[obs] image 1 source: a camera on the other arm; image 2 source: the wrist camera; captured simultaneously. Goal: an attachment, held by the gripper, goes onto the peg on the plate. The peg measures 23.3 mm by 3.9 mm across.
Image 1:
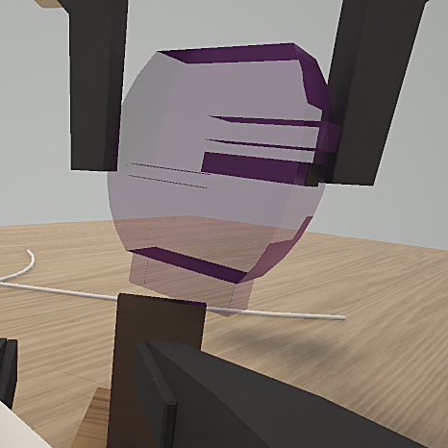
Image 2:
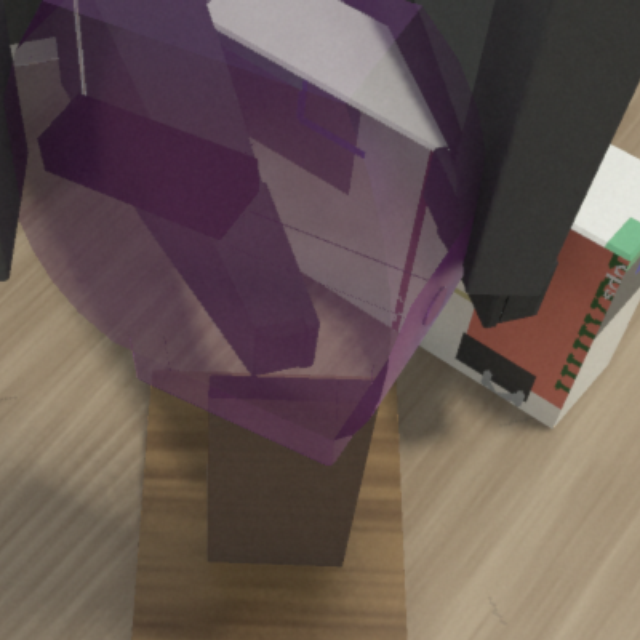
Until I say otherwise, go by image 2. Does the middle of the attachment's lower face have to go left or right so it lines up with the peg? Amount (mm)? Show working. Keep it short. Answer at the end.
Leading end at (251, 393), peg at (293, 389)
Gap along the axis ≈ 1.4 mm
Pushed straight on, it lands at (250, 399)
Its miss has a component of 42.0 px left
Scale that way ≈ 7.36 px/mm
Offset = 42.0 / 7.36 = 5.7 mm
Answer: 5.7 mm right
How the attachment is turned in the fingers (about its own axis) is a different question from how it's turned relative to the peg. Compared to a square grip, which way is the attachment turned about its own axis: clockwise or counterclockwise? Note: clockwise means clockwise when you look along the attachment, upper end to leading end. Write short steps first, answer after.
Across its leading end, its midline runs from (156, 351) to (351, 438)
Square in the fingers, that would run from (139, 394) to (365, 391)
So it's rolled about 30° clockwise
Answer: clockwise
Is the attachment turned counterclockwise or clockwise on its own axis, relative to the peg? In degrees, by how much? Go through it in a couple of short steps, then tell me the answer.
Across its leading end, its midline runs from (156, 351) to (351, 438)
Matched to the peg, that would run from (139, 394) to (365, 391)
So it's rolled about 29° clockwise
Answer: 29° clockwise
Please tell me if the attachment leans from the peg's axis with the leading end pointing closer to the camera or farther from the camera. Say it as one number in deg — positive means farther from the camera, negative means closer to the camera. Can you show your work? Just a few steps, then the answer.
If it were straight, the attachment would be seen about 36° from end-on
It's seen about 37° from end-on
Its upper end leans 37 - 36 = 1° farther from the camera, so its leading end points closer to the camera
Answer: -1
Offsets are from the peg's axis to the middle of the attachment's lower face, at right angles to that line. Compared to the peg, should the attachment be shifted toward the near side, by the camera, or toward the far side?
Toward the far side, 2.3 mm.
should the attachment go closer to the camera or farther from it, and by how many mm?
farther from the camera, 2.3 mm
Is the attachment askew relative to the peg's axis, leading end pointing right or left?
right
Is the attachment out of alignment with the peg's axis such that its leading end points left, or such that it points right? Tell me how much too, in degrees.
4° right
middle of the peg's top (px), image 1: (161, 299)
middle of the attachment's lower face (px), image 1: (184, 295)
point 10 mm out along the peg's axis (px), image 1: (165, 263)
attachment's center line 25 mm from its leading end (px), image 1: (203, 201)
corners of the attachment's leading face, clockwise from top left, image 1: (127, 281), (149, 277), (247, 309), (228, 318)
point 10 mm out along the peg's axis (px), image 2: (299, 342)
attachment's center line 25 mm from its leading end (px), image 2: (243, 261)
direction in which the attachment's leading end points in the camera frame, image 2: [0.09, 0.48, 0.87]
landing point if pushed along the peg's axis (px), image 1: (183, 300)
